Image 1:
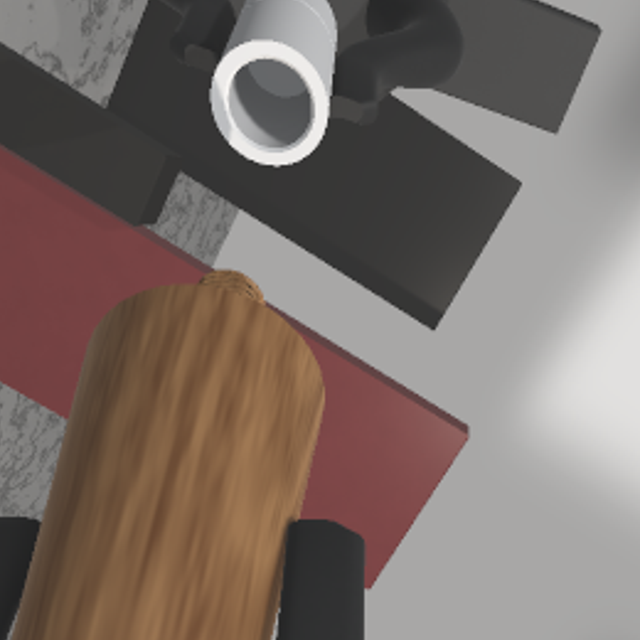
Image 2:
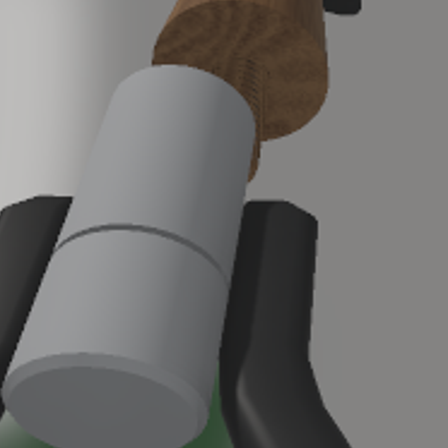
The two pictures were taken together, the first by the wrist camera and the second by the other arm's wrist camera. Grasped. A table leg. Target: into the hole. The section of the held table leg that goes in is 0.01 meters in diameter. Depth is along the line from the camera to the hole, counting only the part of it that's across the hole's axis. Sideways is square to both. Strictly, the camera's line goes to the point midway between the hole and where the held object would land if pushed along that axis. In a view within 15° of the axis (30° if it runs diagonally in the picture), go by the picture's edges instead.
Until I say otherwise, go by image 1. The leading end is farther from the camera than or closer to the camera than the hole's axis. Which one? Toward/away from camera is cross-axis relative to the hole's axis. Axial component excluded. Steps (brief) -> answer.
Image 1: leading end at (229, 299), hole at (269, 106)
Image 2: leading end at (223, 166), hole at (183, 123)
Let g be the gap along the axis, d the offset away from image 1's camera, and s the offset to the right in image 1
s ≈ 1.0 mm
In image 1 it looks 25.4 mm out along the axis: 0.33 g + 0.94 d - 0.01 s = 25.4
In image 2 it looks -4.6 mm out along the axis: 0.66 g - 0.69 d - 0.28 s = -4.6
Solving: g = 15.9 mm, d = 21.5 mm
Answer: farther

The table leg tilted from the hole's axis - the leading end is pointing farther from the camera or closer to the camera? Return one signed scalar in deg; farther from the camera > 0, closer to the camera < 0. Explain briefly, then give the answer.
If it were straight, the table leg would be seen about 31° from end-on
It's seen about 31° from end-on
Its back end leans 31 - 31 = 0°
Answer: 0

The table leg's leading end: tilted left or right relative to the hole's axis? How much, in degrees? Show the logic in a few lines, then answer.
Leading end at (229, 299)
50 mm back along its center line: (167, 558)
If it were straight, that would be at (167, 558)
The difference has a component of 0.0 px left
At about 10.51 px/mm, that's 0.0 / 10.51 = 0.0 mm
Its back end leans asin(0.0 / 50) = 0° that way
Answer: 0°
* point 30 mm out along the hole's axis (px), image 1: (245, 199)
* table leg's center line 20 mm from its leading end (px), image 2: (240, 83)
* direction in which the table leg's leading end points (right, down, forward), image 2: [0.02, 0.71, -0.70]
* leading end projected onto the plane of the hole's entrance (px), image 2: (207, 248)
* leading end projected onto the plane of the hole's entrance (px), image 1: (242, 247)
